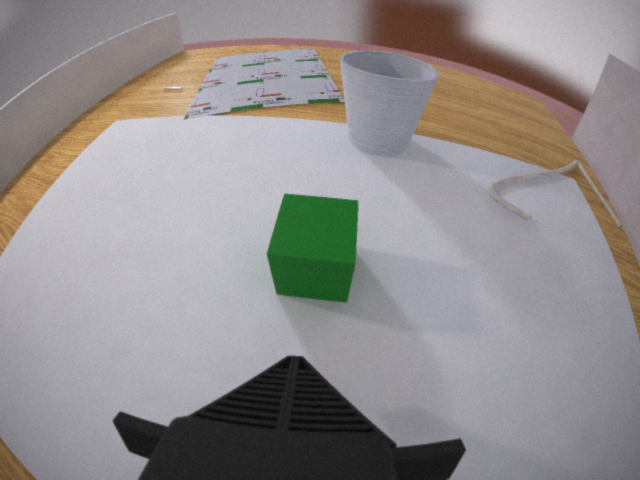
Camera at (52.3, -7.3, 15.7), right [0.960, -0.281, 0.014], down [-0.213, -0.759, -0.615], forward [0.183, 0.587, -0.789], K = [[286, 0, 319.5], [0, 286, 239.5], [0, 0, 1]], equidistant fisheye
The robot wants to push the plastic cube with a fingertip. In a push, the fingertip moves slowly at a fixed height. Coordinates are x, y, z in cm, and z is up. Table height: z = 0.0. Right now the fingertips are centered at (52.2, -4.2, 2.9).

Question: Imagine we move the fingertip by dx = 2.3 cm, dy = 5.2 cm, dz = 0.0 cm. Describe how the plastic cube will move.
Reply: It slides along with almost no turn.
